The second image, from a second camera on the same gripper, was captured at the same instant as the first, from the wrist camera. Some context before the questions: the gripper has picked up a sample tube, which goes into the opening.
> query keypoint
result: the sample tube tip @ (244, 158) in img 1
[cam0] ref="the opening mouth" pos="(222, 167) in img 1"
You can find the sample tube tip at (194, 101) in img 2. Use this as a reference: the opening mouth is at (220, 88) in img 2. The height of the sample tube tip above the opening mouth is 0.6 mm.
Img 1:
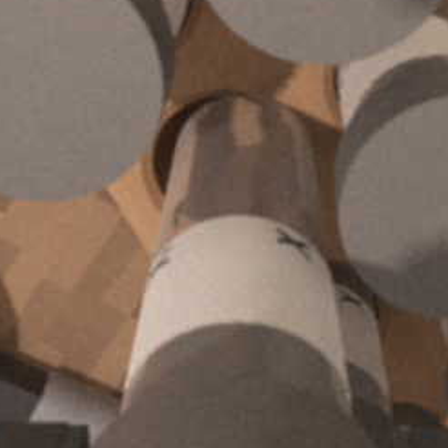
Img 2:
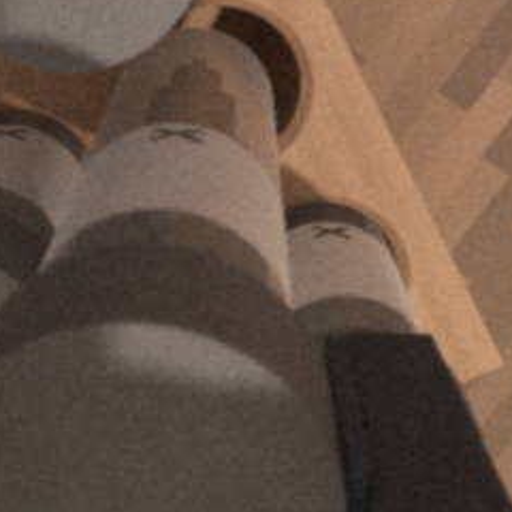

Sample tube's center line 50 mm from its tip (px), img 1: (240, 284)
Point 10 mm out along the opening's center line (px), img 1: (218, 187)
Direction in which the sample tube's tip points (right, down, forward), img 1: [-0.02, -0.41, 0.91]
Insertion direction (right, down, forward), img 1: [0.01, -0.40, 0.91]
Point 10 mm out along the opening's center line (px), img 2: (220, 105)
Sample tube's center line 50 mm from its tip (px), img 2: (177, 212)
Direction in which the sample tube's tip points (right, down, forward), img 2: [0.04, -0.25, 0.97]
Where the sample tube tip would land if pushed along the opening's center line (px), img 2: (194, 100)
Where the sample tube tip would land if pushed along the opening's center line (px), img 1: (244, 157)
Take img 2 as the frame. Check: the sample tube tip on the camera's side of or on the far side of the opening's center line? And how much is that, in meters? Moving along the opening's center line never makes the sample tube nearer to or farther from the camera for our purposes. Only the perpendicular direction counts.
Far side, 0.0022 m
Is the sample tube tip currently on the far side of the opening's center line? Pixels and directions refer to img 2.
Yes
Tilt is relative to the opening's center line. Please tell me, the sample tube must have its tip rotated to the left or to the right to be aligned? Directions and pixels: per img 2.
To the left.
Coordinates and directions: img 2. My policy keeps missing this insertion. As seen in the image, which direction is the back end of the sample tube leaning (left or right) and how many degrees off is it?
Left, 2 degrees
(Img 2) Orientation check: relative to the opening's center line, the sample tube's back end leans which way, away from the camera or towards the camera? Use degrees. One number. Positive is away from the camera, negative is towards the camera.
-1
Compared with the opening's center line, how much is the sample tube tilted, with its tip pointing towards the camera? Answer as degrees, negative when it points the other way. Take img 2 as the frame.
-1
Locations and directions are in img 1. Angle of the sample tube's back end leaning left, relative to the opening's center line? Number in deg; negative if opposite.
-2
